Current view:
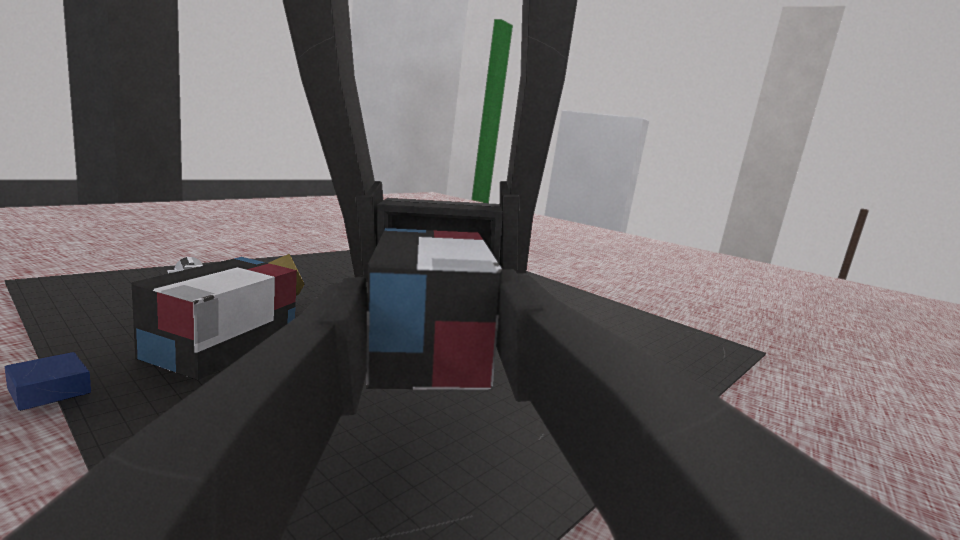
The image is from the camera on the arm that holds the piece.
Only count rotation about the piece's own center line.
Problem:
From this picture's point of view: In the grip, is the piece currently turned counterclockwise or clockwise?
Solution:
clockwise
